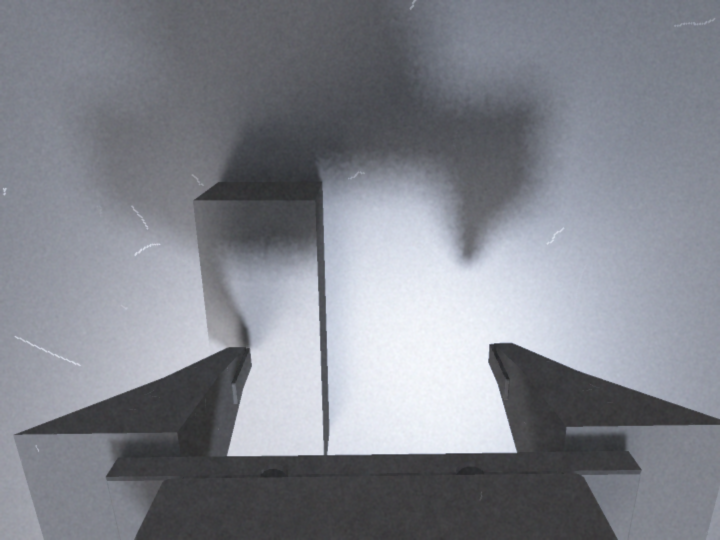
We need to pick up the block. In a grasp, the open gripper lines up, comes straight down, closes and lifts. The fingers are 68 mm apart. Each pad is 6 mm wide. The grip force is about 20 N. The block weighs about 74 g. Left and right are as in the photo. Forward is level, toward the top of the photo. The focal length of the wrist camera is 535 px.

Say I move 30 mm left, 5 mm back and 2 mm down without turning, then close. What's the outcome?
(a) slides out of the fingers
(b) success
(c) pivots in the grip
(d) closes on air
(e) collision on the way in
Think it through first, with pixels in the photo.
Open fingertips: (152, 368) and (383, 365)
Their height above the table: 30 mm
Way in: clear.
Between the pads: nothing. They close 3 mm short of it.
Answer: d
